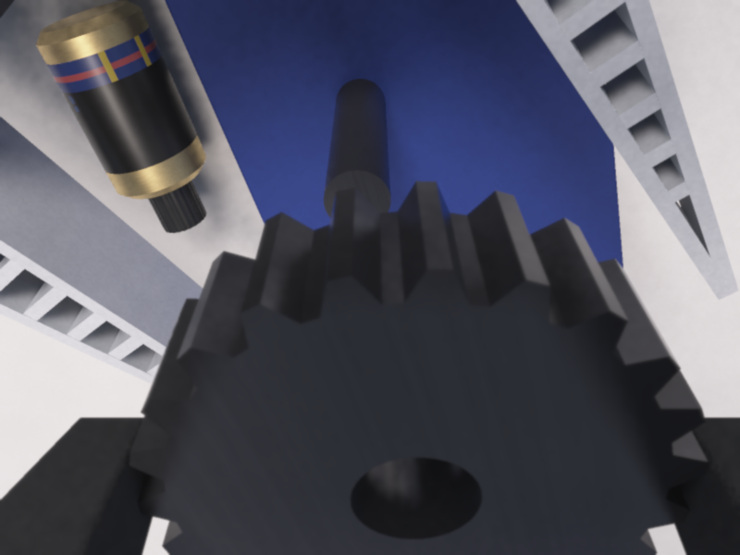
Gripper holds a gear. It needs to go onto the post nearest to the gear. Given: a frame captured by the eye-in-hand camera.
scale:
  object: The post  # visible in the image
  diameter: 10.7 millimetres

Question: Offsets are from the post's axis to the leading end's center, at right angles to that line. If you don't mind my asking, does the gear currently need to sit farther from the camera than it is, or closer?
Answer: farther
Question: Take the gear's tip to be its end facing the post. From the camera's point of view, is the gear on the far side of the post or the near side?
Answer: The near side
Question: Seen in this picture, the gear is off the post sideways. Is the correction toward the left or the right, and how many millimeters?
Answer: Toward the left, 6 mm
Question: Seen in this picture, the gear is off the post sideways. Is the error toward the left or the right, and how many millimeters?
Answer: Toward the right, 6 mm
